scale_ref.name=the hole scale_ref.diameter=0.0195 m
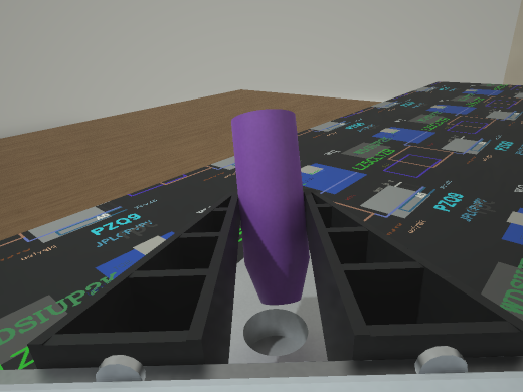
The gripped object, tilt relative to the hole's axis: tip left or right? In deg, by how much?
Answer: right, 4°
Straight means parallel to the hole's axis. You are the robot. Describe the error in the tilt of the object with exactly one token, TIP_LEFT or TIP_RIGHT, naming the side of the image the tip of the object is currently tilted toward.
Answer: TIP_RIGHT
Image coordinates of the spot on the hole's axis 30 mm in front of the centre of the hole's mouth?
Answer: (272, 245)
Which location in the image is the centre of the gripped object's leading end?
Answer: (280, 300)
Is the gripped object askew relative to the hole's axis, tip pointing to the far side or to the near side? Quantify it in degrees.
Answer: near side, 27°
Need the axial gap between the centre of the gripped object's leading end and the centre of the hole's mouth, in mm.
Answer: 13.3 mm
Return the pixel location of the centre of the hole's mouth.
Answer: (275, 330)
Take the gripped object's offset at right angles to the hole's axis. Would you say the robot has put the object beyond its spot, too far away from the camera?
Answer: No
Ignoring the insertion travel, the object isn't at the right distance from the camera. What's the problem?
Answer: It's too close to the camera.
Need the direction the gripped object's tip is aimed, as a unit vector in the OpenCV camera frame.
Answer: [0.10, 0.99, -0.03]
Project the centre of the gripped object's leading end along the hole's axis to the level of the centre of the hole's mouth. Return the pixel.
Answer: (282, 335)
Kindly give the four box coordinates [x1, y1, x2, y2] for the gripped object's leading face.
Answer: [260, 295, 301, 304]
